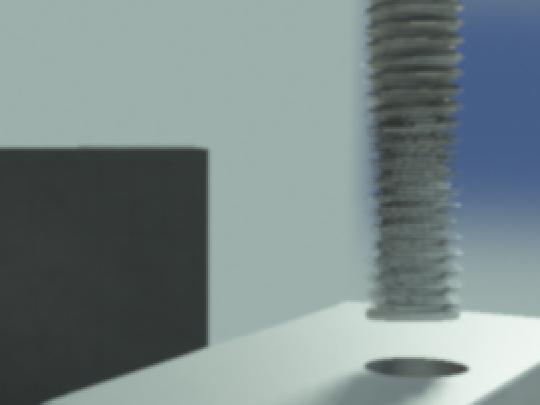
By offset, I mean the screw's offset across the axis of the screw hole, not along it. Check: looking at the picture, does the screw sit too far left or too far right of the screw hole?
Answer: Too far left

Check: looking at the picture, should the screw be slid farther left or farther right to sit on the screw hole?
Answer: Farther right

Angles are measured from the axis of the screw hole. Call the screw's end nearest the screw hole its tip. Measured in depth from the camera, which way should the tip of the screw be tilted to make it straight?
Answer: Away from the camera

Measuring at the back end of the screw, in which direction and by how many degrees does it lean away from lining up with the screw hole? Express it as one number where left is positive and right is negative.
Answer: +2°
